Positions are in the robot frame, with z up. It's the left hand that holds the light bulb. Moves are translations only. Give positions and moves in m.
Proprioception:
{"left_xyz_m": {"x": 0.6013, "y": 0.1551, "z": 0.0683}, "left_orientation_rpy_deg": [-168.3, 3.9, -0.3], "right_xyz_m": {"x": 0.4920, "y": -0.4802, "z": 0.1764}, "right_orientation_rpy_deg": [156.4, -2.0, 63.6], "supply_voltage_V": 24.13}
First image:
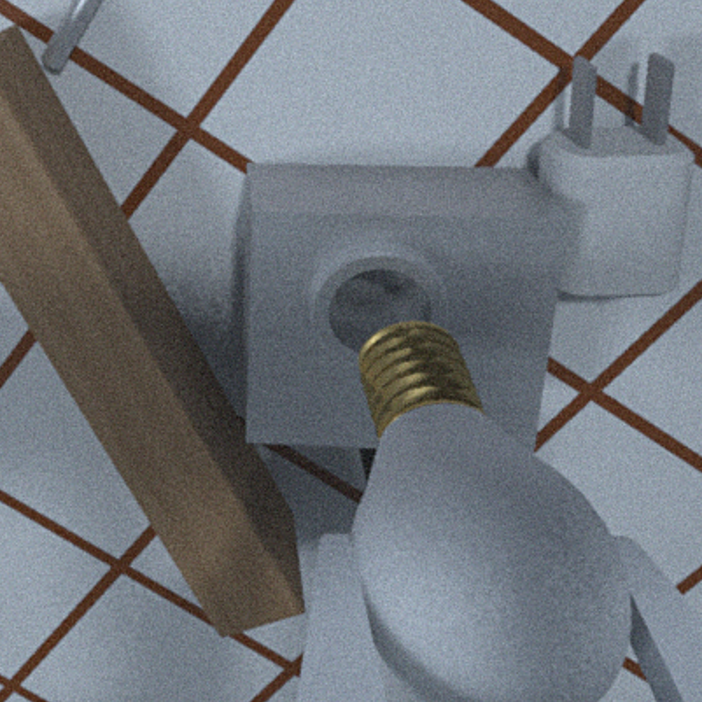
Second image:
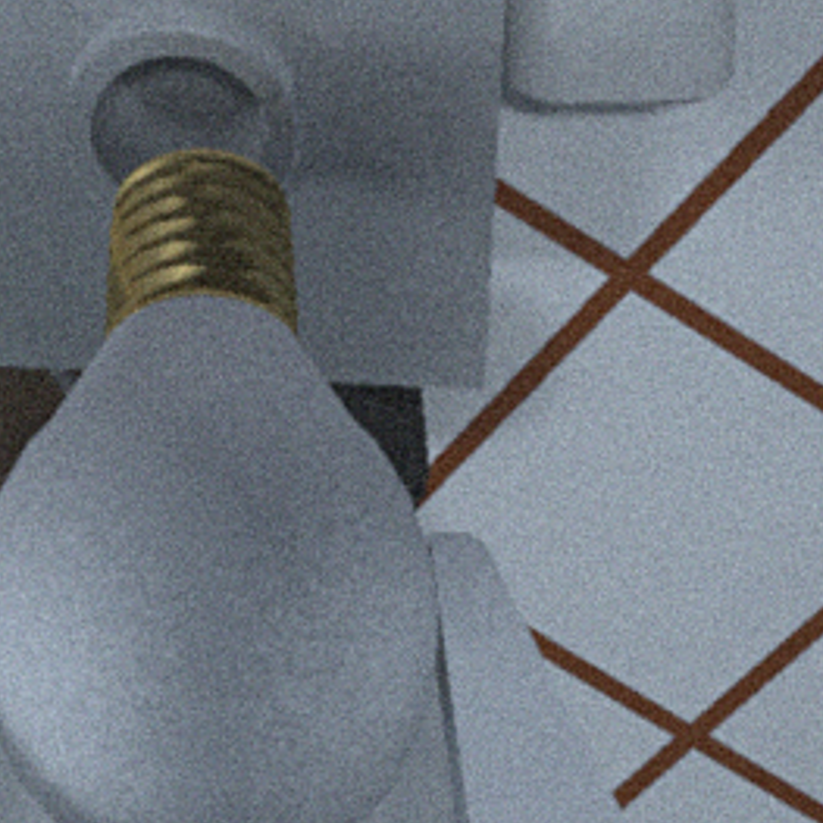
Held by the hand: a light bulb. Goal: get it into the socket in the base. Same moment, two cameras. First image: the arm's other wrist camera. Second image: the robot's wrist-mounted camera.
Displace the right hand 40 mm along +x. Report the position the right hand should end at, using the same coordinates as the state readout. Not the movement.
{"x": 0.5320, "y": -0.4802, "z": 0.1764}
